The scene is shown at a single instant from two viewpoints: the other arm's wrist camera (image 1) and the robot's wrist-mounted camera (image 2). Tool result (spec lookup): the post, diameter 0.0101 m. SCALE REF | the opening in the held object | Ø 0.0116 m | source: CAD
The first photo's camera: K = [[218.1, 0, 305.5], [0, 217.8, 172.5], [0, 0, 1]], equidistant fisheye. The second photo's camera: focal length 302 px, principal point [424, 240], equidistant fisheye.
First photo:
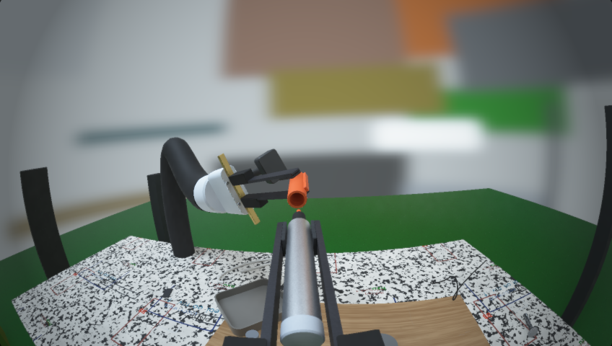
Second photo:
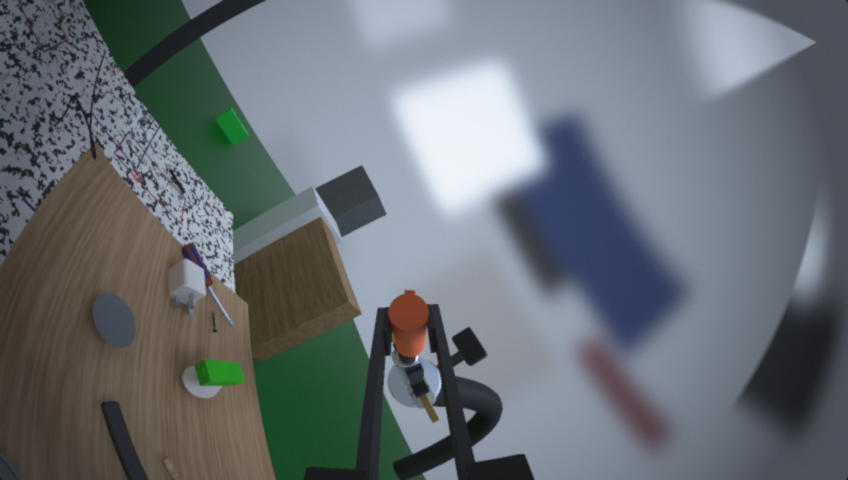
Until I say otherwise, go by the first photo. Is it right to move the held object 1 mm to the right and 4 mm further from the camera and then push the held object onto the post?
Yes. It's already straight, so go ahead.

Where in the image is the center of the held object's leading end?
[297, 199]

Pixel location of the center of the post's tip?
[298, 211]

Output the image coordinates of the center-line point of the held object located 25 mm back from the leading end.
[297, 188]

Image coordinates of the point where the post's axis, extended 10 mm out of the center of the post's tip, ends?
[298, 205]

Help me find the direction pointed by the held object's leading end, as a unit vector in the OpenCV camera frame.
[0.02, 0.30, -0.95]

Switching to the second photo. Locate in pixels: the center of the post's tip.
[404, 349]

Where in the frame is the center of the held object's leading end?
[410, 343]

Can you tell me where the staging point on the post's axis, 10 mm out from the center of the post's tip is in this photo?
[403, 345]

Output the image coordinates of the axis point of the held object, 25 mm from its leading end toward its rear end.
[409, 330]

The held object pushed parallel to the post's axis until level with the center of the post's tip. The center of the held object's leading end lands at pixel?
[410, 348]

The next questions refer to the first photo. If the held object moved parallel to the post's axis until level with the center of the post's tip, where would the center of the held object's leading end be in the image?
[297, 206]
